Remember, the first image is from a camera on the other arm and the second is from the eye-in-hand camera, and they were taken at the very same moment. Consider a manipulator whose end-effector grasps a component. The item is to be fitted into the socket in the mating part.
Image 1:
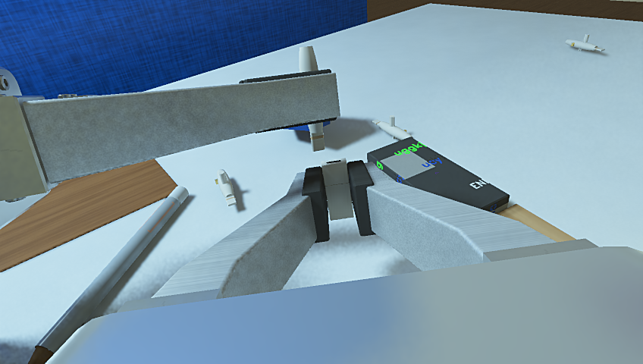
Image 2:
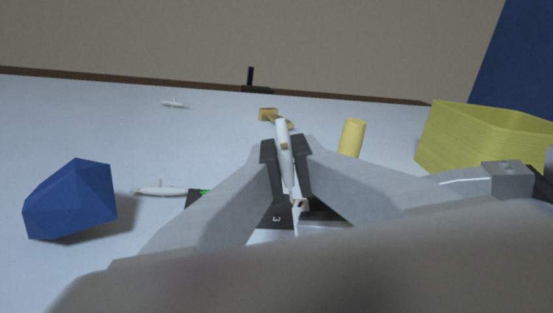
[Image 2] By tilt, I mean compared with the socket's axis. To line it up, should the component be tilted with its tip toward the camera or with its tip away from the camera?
Tilt it 2° with its tip away from the camera.
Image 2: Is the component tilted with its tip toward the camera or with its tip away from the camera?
It's tilted 2° with its tip toward the camera.
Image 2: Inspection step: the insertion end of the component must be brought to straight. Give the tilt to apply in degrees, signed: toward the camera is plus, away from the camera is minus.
-2°
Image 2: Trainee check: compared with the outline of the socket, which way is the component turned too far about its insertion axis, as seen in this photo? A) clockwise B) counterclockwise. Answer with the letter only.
B
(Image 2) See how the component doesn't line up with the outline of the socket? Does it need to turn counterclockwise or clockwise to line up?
clockwise
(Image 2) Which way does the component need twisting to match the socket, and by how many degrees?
Clockwise, 19°
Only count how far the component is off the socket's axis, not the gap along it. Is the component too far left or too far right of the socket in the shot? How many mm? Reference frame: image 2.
Left, 4 mm
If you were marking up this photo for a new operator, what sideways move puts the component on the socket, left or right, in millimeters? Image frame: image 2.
Right, 4 mm
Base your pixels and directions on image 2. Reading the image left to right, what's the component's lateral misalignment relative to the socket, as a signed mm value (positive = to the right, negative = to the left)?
-4 mm
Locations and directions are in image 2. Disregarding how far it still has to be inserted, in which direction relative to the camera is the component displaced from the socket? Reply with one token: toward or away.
toward
